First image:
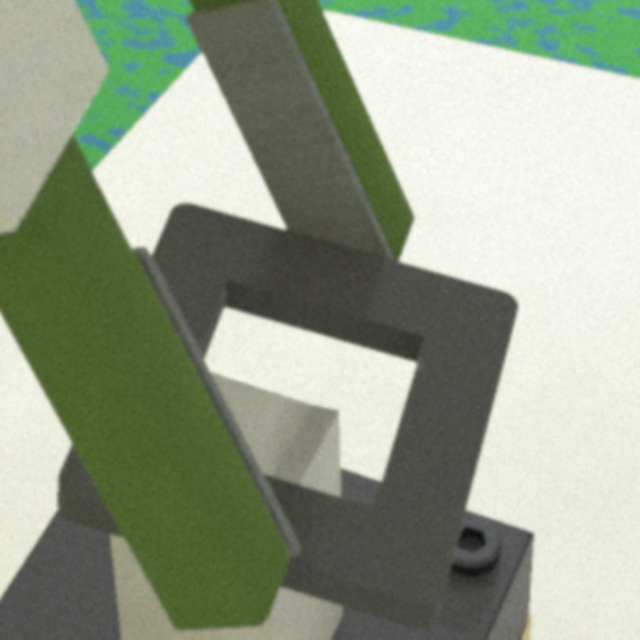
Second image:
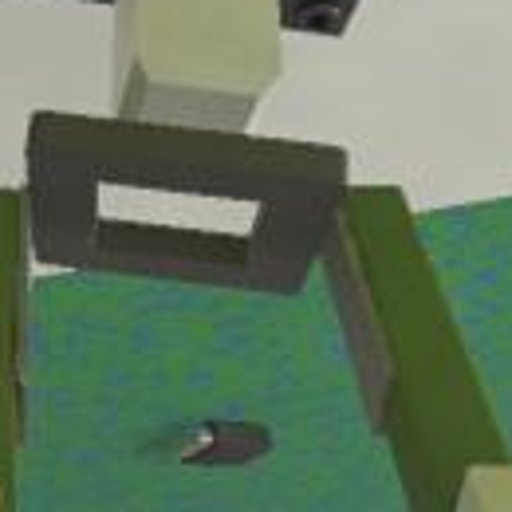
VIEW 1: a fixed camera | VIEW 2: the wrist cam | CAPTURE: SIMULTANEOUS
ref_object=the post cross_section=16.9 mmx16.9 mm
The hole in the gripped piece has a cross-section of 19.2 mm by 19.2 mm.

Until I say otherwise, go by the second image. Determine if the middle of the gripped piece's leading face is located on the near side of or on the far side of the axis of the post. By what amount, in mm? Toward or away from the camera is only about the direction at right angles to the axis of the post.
Far side, 7 mm

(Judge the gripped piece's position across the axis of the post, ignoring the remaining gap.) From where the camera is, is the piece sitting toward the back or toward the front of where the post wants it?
back

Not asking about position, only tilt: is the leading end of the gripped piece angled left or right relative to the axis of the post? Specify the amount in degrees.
Right, 5.8°

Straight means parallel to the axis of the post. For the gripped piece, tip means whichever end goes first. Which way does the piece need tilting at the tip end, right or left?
Left

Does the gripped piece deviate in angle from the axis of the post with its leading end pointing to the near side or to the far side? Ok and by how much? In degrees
Near side, 7.2°

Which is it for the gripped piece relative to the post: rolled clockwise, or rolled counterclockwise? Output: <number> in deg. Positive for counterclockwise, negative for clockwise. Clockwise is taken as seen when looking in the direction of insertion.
+8.0

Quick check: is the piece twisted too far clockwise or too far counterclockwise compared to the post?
counterclockwise
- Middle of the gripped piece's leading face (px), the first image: [293, 416]
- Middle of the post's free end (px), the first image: [222, 431]
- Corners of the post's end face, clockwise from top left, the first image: [191, 364], [312, 404], [256, 502], [131, 459]
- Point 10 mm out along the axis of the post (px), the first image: [218, 358]
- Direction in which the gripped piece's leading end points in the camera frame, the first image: [-0.06, 0.72, 0.69]
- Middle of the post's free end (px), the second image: [192, 121]
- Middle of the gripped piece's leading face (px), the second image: [178, 194]
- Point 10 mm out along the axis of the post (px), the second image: [192, 194]
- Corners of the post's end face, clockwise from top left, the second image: [149, 81], [260, 96], [232, 158], [128, 145]
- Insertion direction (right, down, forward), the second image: [0.03, -0.84, 0.53]
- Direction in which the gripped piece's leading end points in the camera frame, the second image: [0.12, -0.90, 0.42]
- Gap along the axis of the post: 5 mm
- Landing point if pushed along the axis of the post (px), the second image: [178, 156]
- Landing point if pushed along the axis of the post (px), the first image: [294, 455]
